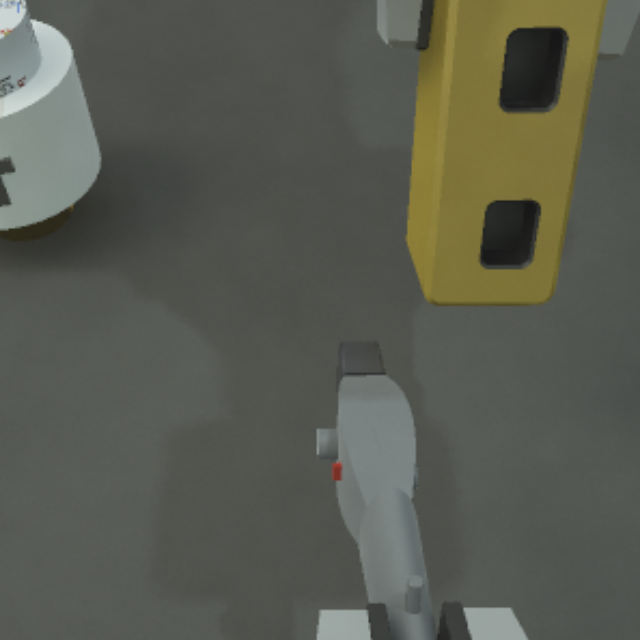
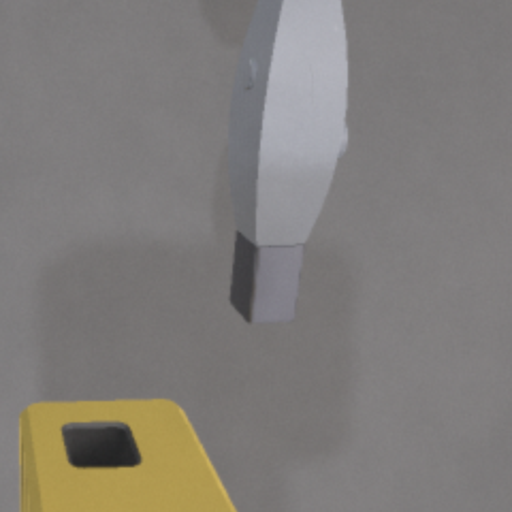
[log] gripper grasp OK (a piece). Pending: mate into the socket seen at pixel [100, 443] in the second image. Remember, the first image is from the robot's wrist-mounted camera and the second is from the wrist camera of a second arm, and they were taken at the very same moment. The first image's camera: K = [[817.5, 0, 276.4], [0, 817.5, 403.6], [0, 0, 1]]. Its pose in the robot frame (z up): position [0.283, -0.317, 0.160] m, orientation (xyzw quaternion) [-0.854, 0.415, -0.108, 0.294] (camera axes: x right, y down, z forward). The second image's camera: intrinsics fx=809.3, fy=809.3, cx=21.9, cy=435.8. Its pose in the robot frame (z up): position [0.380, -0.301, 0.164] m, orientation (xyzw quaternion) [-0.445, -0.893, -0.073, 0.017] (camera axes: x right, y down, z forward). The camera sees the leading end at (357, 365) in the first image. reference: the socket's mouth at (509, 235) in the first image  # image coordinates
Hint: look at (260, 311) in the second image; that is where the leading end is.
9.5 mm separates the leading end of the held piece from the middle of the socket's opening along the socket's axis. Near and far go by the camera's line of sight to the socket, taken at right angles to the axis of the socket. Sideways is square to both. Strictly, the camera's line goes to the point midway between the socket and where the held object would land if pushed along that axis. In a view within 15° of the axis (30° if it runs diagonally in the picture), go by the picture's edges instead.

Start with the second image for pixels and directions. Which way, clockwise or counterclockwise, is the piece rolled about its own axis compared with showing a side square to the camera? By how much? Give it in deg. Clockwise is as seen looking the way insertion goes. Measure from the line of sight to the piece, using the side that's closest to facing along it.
20° counterclockwise
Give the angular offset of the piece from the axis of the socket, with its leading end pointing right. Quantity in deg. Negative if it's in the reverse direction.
+1
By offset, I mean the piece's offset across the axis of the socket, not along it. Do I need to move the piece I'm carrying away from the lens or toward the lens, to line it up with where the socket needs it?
I need to move it toward the lens.
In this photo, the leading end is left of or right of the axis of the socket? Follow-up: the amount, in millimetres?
18.2 mm right
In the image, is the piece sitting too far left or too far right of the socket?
Right
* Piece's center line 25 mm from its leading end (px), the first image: (373, 458)
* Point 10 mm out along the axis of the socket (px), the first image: (524, 259)
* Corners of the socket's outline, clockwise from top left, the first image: (489, 203), (538, 203), (528, 265), (481, 266)
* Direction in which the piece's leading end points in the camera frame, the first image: [-0.01, -0.54, 0.84]
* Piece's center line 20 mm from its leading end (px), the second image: (279, 156)
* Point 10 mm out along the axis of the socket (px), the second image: (104, 366)
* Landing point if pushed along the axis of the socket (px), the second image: (251, 376)
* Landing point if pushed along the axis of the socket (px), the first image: (353, 338)
